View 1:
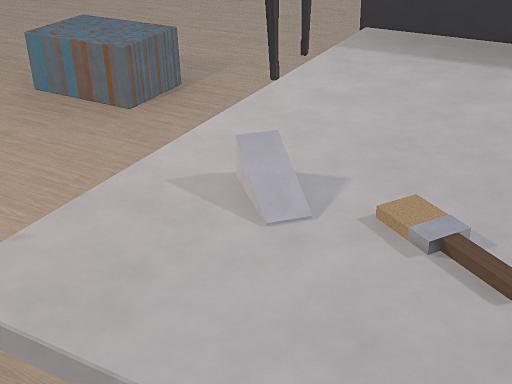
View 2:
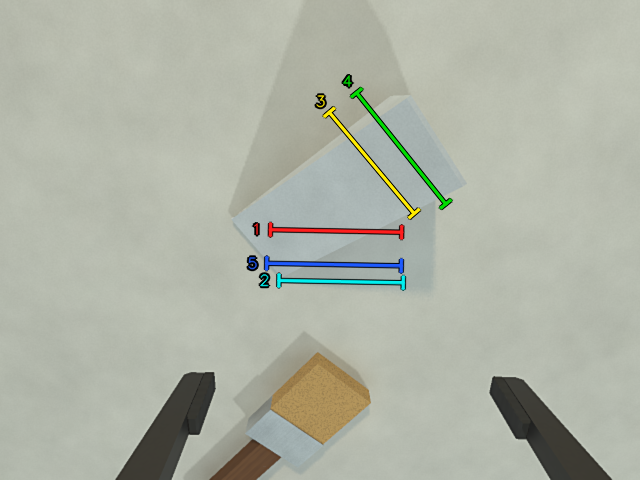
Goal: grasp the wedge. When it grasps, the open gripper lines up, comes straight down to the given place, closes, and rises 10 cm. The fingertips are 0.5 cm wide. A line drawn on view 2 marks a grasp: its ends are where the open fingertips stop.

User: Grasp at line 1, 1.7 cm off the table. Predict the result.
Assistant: It slips out of the fingers as they lift.
